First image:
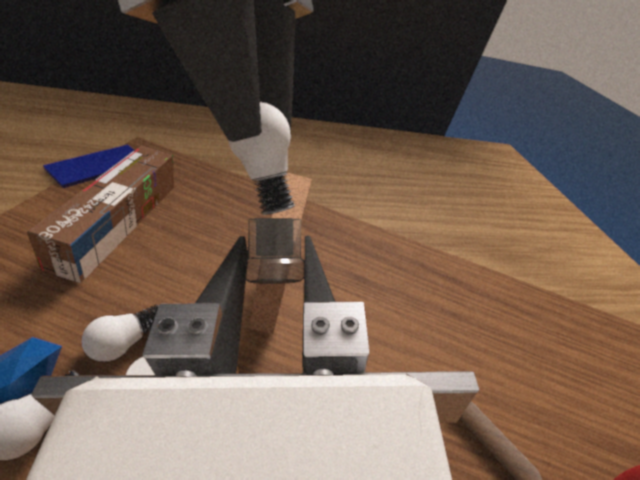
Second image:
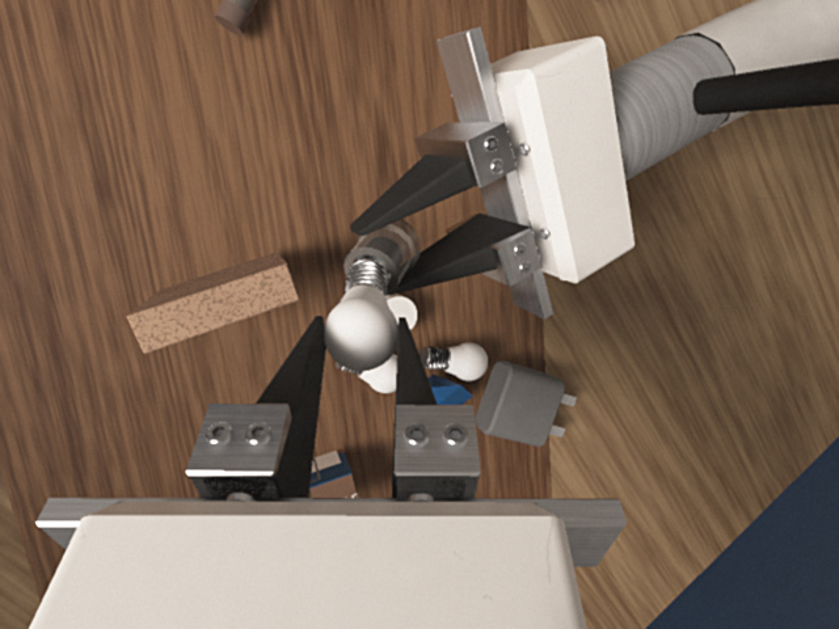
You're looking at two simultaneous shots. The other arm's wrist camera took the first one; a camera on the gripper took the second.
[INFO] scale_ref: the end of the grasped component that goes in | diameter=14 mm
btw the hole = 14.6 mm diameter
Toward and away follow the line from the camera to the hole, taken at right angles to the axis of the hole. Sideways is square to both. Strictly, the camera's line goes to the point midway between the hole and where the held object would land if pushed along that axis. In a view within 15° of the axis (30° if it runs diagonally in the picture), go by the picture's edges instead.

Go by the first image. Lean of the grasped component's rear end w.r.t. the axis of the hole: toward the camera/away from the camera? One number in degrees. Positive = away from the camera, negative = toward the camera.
-12

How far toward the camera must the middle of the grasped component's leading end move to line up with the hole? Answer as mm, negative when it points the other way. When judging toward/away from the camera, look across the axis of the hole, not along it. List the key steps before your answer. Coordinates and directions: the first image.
The first image: leading end at (278, 210), hole at (274, 219)
The second image: leading end at (367, 274), hole at (371, 272)
Let g be the gap along the axis, d the offset away from the first image's camera, and s the offset to the right in the first image
s ≈ 1.4 mm
In the first image it looks 3.5 mm out along the axis: 1.0 g - 0.06 d = 3.5
In the second image it looks 0.9 mm out along the axis: 0.62 g + 0.66 d - 0.42 s = 0.9
Solving: g = 3.4 mm, d = -1.0 mm
So: -1.0

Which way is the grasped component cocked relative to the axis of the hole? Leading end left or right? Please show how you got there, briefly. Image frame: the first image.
Leading end at (278, 210)
20 mm back along its center line: (265, 159)
If it were straight, that would be at (278, 158)
The difference has a component of 12.8 px left
At about 2.64 px/mm, that's 12.8 / 2.64 = 4.8 mm
Its rear end leans asin(4.8 / 20) = 14° that way, so its leading end points right
So: right
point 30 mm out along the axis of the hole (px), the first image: (274, 142)
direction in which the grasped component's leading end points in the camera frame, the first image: [0.22, 0.95, 0.22]
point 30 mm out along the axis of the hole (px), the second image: (336, 322)
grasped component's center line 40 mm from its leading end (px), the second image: (359, 361)
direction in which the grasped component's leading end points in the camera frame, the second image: [-0.01, -0.69, 0.72]
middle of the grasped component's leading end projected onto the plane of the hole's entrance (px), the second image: (371, 269)
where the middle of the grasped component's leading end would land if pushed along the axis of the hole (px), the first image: (278, 219)

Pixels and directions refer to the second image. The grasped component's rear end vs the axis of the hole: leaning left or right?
right

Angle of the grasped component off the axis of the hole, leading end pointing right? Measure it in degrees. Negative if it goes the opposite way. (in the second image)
-18
